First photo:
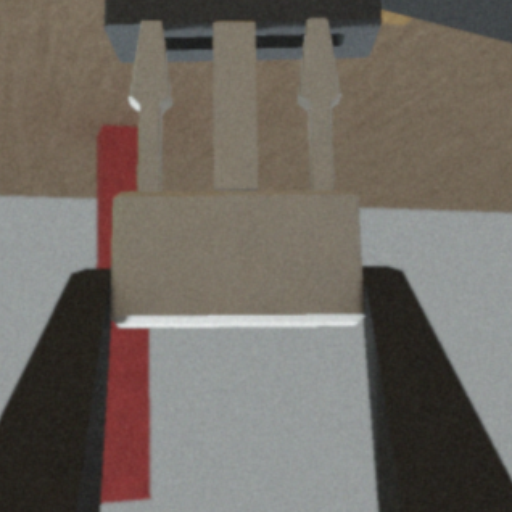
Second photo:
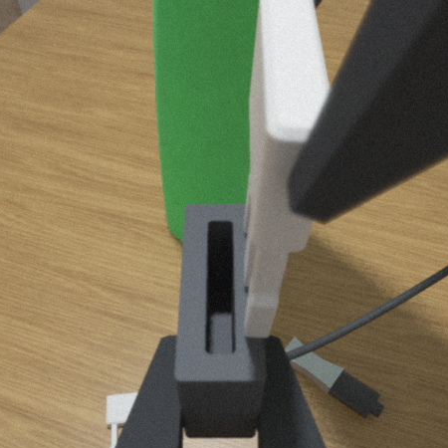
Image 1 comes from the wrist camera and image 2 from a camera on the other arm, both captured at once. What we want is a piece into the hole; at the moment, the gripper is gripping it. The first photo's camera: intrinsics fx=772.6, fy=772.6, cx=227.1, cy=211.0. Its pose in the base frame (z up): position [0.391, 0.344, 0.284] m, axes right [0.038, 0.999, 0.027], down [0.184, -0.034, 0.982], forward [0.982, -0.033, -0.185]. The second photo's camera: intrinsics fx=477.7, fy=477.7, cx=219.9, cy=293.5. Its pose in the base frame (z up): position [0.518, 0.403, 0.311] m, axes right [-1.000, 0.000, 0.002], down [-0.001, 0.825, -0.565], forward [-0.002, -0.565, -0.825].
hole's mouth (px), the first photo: [242, 42]
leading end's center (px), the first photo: [234, 26]
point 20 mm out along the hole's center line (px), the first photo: [244, 153]
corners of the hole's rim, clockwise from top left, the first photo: [140, 37], [345, 33], [342, 46], [145, 51]
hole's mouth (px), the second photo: [220, 280]
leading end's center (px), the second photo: [255, 275]
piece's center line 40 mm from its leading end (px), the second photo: [283, 105]
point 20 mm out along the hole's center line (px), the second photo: [220, 212]
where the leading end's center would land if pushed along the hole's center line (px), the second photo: [255, 275]
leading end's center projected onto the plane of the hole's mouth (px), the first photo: [234, 24]
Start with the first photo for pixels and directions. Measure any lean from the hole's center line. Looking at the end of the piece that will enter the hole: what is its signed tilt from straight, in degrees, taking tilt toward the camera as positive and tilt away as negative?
-2°
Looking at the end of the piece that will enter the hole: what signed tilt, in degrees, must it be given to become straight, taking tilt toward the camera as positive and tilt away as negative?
2°
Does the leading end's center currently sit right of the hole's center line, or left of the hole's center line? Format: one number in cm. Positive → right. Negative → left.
-0.1
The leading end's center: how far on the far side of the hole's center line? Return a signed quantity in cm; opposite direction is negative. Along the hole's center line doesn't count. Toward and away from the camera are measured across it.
-0.7
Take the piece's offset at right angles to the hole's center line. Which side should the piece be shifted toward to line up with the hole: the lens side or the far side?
the far side
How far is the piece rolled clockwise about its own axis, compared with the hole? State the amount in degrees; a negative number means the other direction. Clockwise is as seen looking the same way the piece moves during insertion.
1
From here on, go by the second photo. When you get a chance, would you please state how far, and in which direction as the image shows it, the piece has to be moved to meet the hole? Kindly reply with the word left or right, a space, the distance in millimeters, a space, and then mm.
left 7 mm
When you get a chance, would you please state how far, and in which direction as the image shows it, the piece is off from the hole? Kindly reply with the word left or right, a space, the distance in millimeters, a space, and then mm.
right 7 mm
